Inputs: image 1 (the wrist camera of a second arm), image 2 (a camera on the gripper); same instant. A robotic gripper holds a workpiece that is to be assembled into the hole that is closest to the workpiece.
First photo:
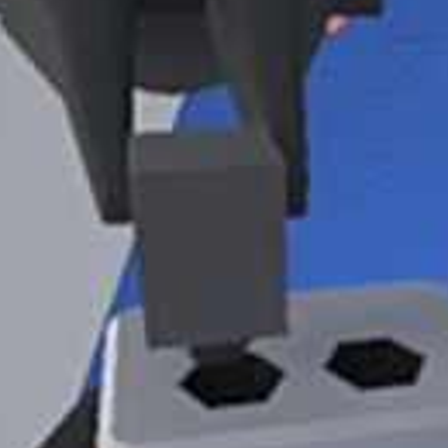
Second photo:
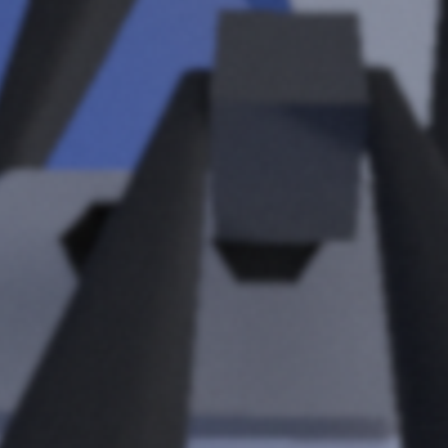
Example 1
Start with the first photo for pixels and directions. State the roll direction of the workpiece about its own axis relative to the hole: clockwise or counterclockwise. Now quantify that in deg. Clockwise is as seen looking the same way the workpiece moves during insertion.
0°

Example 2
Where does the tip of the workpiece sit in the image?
(216,347)

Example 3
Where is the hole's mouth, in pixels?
(232,378)

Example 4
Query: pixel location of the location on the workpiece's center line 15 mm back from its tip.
(209,246)

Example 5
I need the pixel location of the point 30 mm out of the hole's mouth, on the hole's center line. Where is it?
(219,169)

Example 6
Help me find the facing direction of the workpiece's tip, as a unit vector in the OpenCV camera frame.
[0.00, 0.90, 0.44]

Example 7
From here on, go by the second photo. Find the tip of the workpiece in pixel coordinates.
(282,220)

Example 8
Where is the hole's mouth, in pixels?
(266,242)

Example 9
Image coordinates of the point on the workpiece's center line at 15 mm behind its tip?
(285,135)

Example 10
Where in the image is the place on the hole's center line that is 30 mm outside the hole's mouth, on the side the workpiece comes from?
(271,71)

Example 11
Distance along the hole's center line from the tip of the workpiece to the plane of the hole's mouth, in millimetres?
5.0 mm

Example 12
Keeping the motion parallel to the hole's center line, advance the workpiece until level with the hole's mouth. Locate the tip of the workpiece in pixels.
(281,245)

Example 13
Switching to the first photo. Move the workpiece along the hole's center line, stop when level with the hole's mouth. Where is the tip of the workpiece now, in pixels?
(218,378)
